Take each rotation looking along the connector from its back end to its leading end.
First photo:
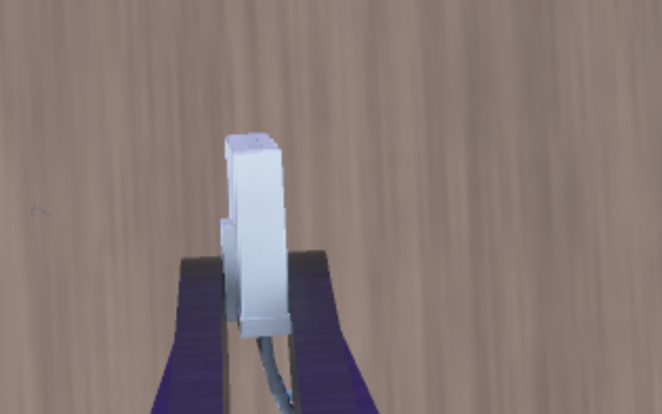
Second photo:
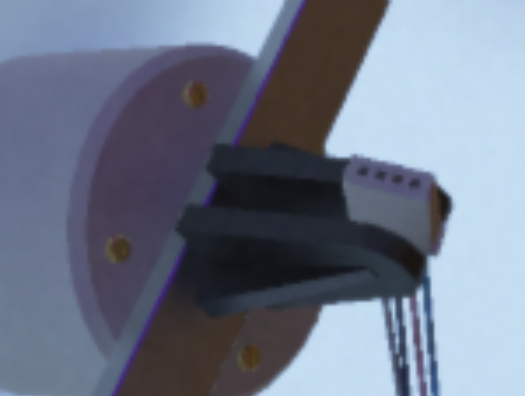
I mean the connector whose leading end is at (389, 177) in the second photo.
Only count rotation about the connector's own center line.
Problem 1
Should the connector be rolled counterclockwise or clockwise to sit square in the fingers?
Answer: Counterclockwise
